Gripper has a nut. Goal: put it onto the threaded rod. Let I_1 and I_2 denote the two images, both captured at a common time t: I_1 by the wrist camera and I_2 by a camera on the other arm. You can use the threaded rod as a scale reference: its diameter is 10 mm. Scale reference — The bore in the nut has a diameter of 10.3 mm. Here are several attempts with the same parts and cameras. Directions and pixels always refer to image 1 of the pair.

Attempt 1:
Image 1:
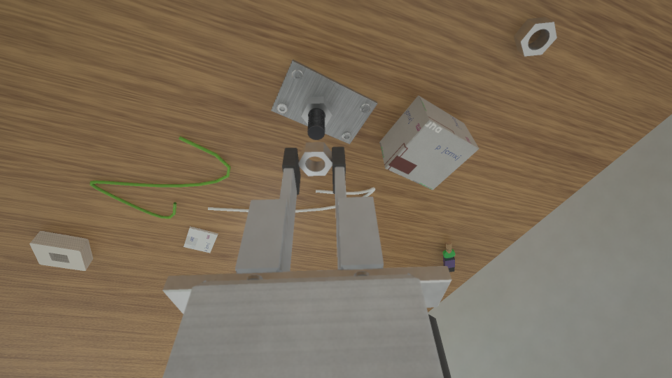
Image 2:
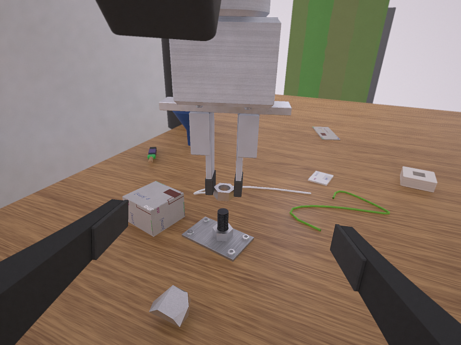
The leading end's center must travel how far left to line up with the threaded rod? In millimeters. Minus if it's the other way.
0.4
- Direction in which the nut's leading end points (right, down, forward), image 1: [0.00, -0.70, 0.71]

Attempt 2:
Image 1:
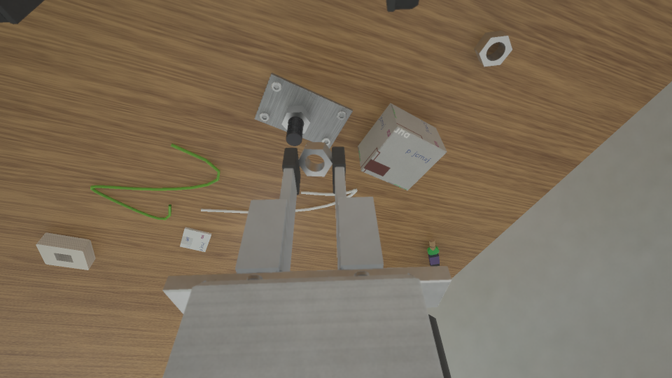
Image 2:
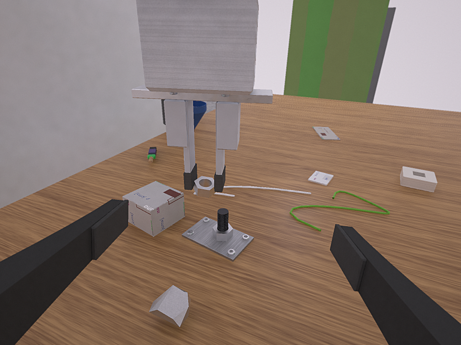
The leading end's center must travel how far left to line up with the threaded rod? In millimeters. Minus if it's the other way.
13.8
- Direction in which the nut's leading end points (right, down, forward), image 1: [0.09, -0.57, 0.82]

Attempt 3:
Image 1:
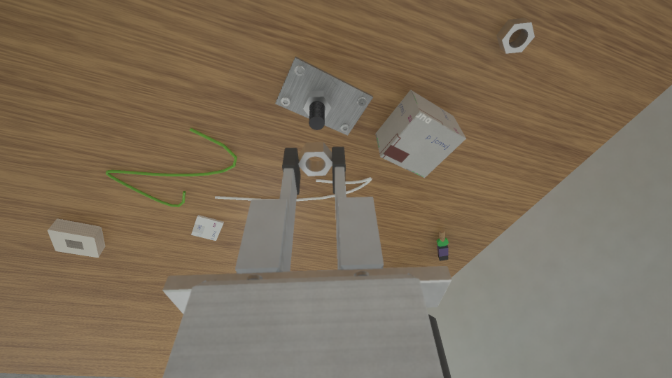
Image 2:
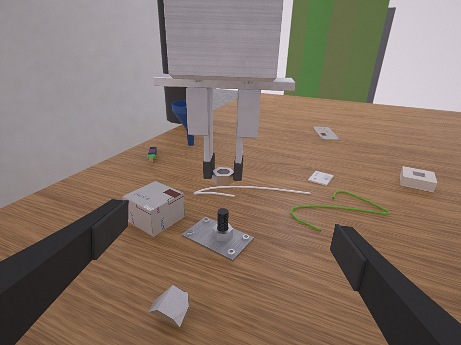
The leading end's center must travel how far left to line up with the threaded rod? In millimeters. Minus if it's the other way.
0.0
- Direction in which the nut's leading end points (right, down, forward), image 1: [-0.04, -0.70, 0.71]

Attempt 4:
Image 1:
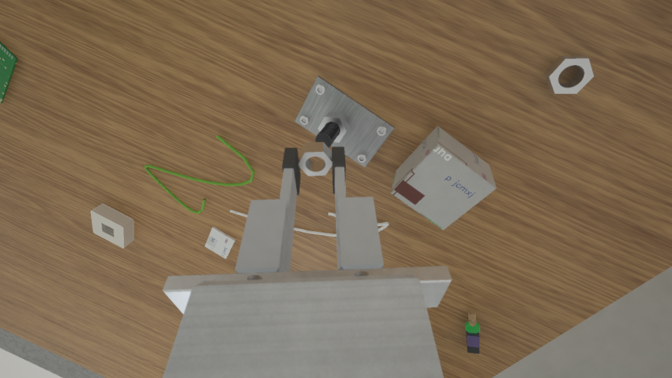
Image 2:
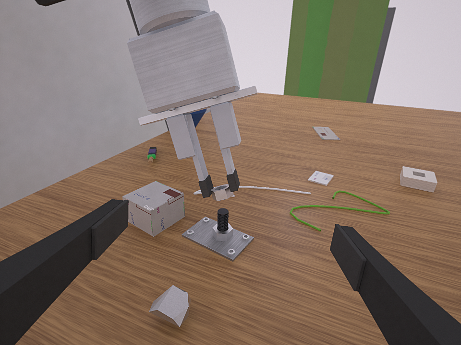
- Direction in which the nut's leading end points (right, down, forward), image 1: [-0.04, -0.70, 0.71]
